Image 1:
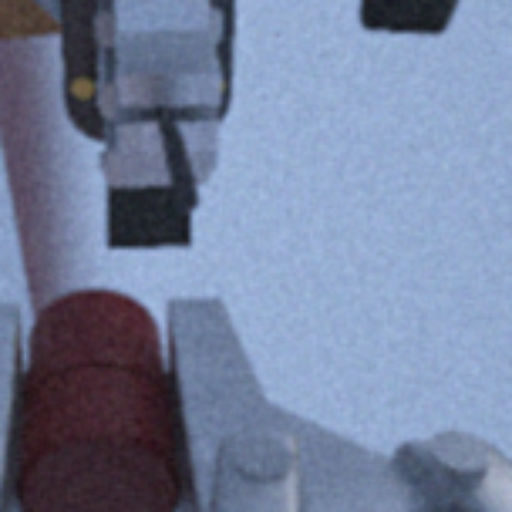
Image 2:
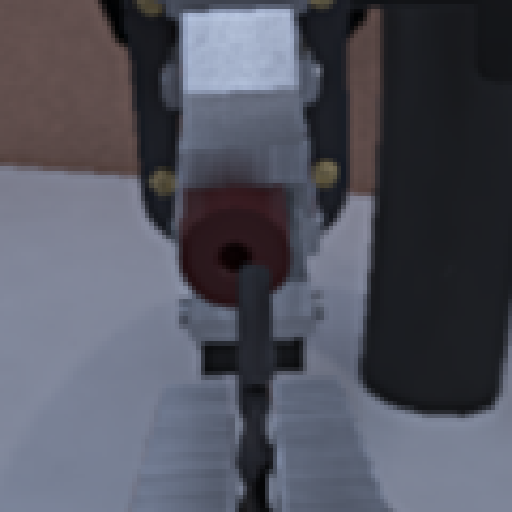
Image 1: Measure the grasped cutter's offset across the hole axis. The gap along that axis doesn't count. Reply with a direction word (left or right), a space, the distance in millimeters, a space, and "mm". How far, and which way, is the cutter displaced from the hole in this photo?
right 13.5 mm

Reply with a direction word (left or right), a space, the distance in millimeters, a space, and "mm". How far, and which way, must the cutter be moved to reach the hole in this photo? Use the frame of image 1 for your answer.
left 13.5 mm

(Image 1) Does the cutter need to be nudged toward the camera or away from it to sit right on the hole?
Away from it
